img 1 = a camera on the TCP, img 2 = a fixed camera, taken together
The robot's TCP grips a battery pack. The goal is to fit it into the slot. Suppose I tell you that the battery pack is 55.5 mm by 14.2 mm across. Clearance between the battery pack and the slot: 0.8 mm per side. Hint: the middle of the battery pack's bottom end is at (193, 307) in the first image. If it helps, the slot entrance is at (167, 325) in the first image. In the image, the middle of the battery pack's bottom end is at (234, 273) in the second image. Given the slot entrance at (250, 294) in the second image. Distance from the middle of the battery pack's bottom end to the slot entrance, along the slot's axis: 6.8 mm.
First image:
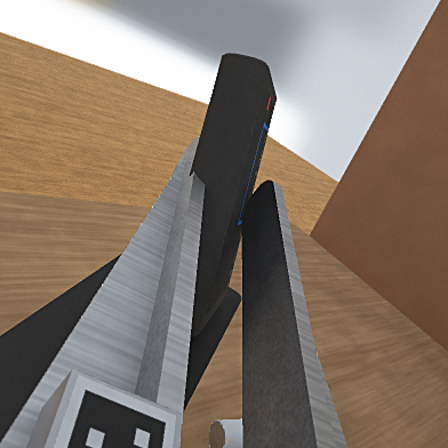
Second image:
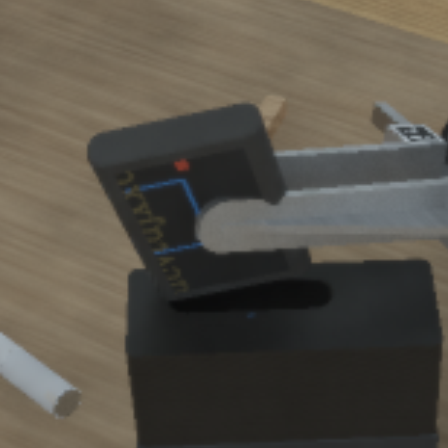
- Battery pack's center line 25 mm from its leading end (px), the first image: (213, 230)
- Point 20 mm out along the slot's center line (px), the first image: (194, 272)
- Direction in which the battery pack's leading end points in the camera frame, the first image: [-0.26, 0.96, -0.10]
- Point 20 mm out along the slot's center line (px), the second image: (248, 250)
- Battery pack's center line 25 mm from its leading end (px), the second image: (216, 231)
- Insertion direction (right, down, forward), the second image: [-0.03, 0.68, 0.73]
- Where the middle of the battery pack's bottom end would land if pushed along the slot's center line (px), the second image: (235, 287)
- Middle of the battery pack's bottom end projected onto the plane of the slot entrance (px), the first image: (184, 324)
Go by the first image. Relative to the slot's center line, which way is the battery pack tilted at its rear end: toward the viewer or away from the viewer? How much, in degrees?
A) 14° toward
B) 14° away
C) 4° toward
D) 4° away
B
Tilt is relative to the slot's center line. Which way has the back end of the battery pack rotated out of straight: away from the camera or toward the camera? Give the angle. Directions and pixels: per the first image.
Away from the camera, 14°
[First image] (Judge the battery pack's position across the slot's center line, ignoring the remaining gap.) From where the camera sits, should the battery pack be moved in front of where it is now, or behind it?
in front
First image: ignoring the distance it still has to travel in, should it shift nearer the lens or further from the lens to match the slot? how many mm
nearer the lens, 5 mm
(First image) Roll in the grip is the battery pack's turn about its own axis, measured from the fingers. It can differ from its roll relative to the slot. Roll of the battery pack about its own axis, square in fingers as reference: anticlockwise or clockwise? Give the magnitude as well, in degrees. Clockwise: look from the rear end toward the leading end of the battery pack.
26° clockwise
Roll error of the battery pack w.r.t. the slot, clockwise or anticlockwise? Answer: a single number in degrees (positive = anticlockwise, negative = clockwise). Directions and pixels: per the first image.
1
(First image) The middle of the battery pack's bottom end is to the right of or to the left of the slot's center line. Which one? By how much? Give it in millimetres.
5 mm right
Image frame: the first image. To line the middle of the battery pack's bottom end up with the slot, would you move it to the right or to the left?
Left
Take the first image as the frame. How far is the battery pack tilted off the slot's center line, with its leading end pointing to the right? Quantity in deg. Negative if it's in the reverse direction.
13
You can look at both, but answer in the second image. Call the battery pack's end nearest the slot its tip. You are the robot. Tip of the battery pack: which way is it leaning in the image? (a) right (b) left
a
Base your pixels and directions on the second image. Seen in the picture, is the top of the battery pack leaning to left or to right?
left
